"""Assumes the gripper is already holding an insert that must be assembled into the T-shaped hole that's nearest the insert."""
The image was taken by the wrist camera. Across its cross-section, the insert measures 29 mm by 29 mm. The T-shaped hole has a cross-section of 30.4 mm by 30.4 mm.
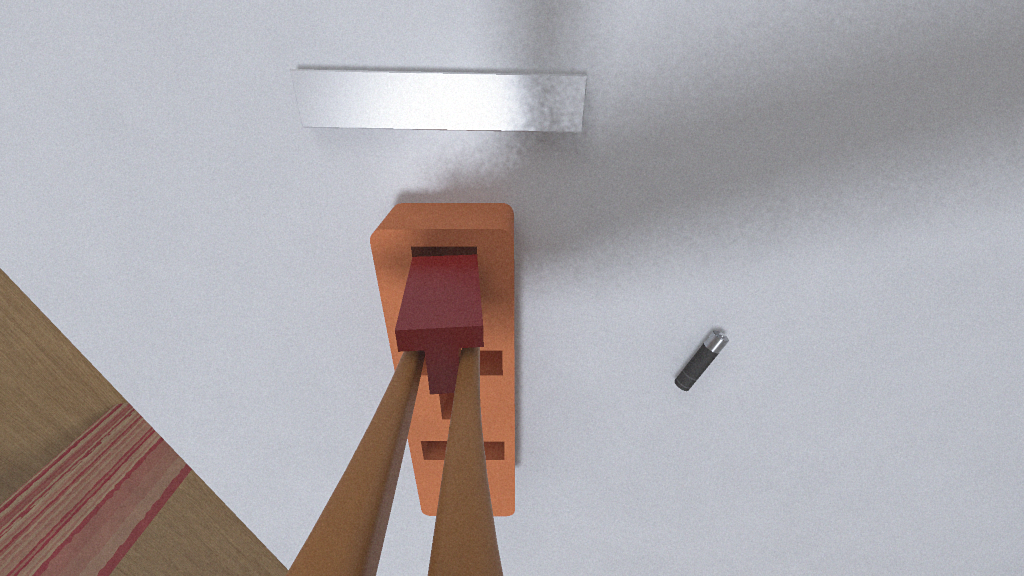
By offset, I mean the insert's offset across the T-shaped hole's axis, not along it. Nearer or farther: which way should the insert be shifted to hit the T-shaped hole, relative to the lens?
Nearer
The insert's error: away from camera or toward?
Away from the camera.
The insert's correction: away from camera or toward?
Toward the camera.
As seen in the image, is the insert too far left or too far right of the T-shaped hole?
Too far right
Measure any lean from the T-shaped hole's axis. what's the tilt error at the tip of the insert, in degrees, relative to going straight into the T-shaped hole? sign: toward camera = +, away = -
-2.6°
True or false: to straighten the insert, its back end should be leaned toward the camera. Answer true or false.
false
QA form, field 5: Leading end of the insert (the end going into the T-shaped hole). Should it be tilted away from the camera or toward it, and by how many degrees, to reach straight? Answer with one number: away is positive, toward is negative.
-2.6°
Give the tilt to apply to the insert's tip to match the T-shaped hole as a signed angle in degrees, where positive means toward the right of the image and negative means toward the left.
+6.2°
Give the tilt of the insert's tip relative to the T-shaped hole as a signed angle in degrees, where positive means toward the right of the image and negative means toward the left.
-6.2°
